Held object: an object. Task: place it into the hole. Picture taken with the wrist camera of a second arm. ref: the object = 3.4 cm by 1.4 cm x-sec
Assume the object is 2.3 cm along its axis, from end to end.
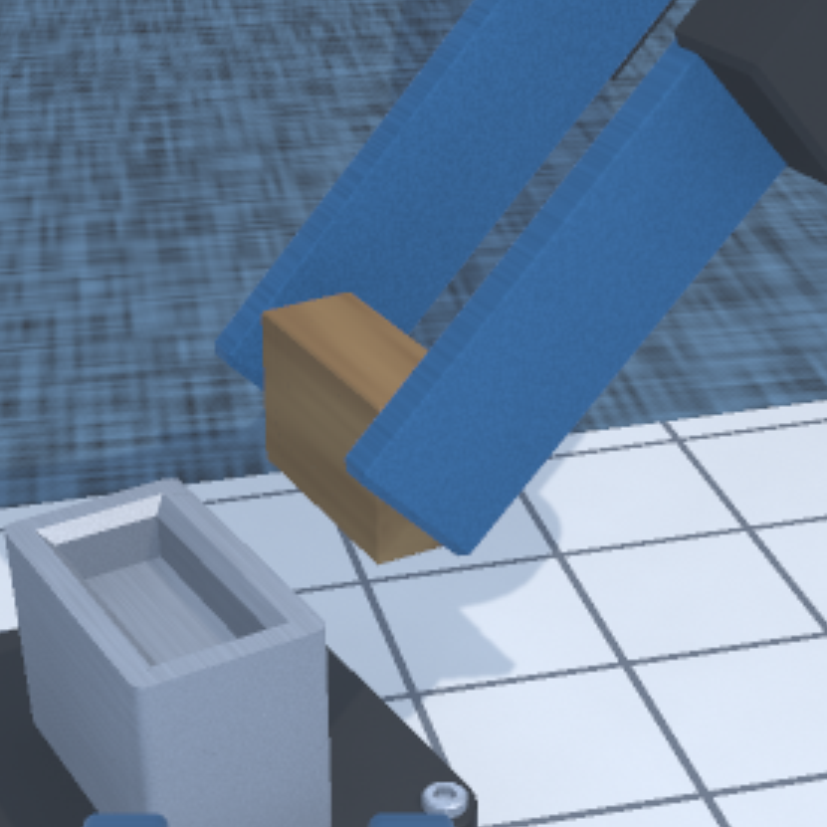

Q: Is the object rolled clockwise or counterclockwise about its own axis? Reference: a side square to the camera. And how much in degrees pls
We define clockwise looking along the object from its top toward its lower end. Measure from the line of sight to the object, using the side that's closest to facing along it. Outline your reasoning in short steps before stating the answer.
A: Across its lower end, its midline runs from (319, 511) to (406, 487)
Square to the camera, that would run from (314, 499) to (413, 498)
So it's rolled about 28° counterclockwise
So: 28° counterclockwise

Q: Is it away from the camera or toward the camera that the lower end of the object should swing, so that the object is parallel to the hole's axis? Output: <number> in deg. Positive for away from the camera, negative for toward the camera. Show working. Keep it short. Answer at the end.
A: If it were straight, the object would be seen about 61° from end-on
It's seen about 61° from end-on
Its top leans 61 - 61 = 0°
So: 0

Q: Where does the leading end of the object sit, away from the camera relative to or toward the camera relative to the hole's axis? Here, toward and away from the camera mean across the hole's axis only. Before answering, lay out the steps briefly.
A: Lower end at (363, 499), hole at (157, 574)
Gap along the axis ≈ 1.7 mm
Pushed straight in, it lands at (363, 509)
Its miss has a component of 52.6 px away from the camera
Scale that way ≈ 3.68 px/mm
Offset = 52.6 / 3.68 = 14.3 mm
So: Away

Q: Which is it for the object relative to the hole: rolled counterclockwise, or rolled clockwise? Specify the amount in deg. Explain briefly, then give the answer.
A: Across its lower end, its midline runs from (319, 511) to (406, 487)
Matched to the hole, that would run from (320, 511) to (406, 486)
So it's rolled about 2° clockwise
So: 2° clockwise

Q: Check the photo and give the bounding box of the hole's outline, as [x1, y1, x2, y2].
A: [53, 503, 269, 654]

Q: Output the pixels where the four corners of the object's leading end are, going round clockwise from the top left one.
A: (266, 460), (351, 438), (468, 541), (377, 567)

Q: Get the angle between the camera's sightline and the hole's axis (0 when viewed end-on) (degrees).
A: 59

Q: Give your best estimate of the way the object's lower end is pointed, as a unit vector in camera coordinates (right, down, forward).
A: [0.03, 0.79, 0.61]

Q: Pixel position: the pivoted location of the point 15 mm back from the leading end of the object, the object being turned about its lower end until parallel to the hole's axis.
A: (361, 402)

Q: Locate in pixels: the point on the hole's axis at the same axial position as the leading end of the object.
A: (156, 563)
